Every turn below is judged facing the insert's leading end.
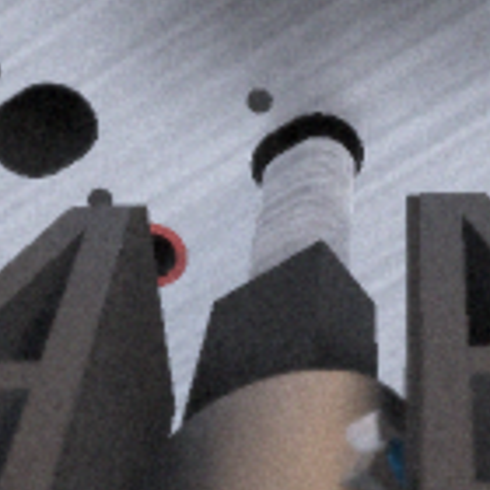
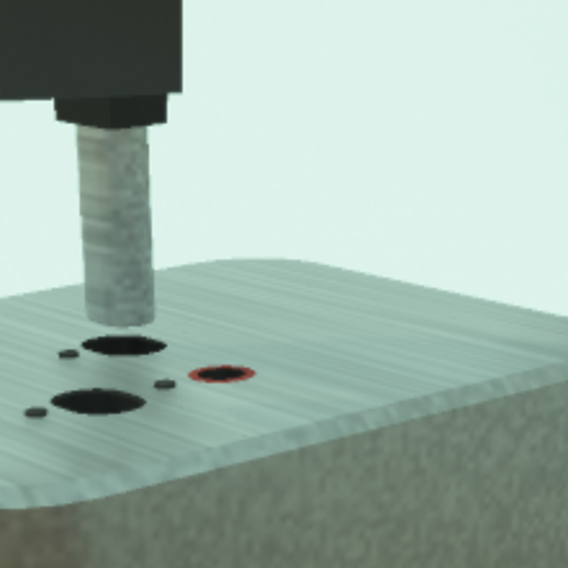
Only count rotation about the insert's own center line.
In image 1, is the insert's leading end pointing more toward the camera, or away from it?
Away
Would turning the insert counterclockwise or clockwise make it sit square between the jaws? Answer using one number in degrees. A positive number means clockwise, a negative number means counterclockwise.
-31.2
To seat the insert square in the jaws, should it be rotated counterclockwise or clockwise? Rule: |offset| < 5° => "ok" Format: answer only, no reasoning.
Counterclockwise
